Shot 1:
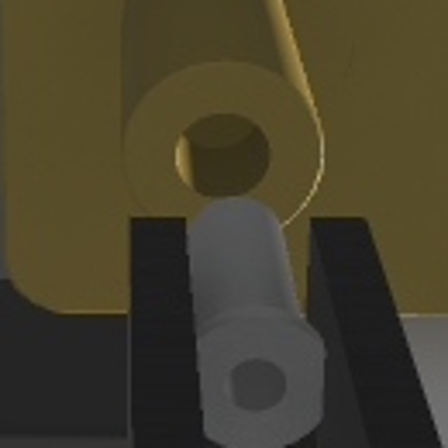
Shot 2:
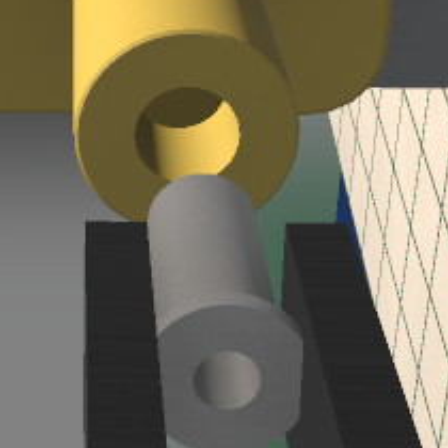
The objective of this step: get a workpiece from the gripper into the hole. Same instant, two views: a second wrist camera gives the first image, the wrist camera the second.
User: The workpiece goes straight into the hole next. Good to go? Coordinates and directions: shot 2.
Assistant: Yes. It's lined up and straight, so slide it straight in.
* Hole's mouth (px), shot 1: [223, 156]
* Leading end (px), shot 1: [234, 240]
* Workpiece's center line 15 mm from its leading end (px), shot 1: [245, 314]
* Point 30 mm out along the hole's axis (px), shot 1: [242, 284]
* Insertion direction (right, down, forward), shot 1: [0.01, -0.31, 0.95]
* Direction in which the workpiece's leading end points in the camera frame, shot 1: [0.01, -0.31, 0.95]
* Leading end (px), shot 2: [201, 222]
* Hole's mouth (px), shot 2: [187, 135]
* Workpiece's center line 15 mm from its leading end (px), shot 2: [214, 303]
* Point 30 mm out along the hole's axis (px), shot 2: [208, 274]
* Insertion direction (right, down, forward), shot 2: [0.01, -0.31, 0.95]
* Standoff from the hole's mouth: 20.3 mm
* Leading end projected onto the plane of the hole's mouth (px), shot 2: [187, 133]
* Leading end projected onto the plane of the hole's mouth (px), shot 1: [222, 158]
